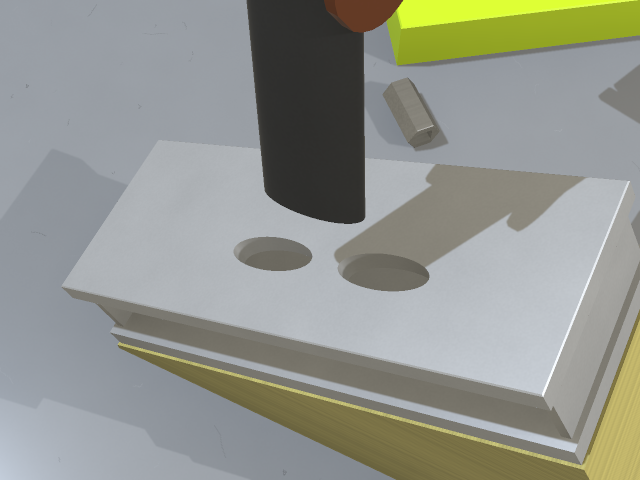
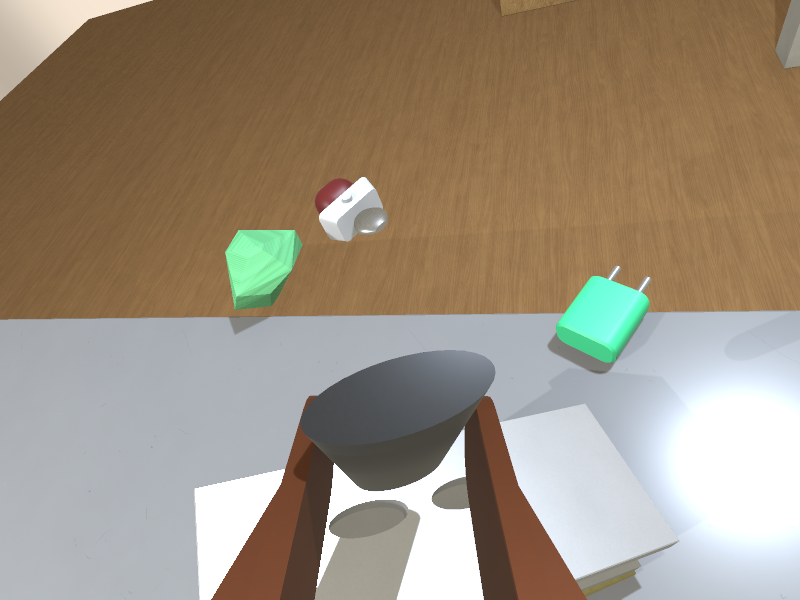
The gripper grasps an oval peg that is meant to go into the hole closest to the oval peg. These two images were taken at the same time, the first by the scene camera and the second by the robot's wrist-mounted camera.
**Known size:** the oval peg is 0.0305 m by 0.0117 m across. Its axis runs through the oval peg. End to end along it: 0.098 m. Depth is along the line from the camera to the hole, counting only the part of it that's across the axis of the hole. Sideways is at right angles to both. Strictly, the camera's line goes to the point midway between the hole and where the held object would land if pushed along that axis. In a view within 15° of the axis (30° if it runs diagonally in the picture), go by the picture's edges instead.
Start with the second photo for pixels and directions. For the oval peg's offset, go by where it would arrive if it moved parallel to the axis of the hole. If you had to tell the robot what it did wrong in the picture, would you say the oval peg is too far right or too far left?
I'd say it's too far right.
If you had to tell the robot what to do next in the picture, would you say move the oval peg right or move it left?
I'd say move it left.
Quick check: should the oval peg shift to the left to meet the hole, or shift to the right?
It should shift to the left.
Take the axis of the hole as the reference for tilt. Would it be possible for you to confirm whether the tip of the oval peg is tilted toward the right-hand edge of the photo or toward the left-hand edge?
It is tilted toward the right-hand edge.
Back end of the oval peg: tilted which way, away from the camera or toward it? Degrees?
Toward the camera, 24°
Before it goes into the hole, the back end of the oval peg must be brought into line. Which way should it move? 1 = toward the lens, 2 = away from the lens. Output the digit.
2
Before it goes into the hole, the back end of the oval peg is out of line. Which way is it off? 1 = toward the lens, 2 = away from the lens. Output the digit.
1
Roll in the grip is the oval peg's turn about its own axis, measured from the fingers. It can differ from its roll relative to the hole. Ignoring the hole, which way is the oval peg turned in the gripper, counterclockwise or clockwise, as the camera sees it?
It's turned counterclockwise in the gripper.
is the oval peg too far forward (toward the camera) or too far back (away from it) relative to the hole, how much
too far back, 4.8 mm
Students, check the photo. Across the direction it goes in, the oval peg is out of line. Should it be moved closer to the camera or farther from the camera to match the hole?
Closer
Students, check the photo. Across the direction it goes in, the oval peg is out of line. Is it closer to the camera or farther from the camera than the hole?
Farther
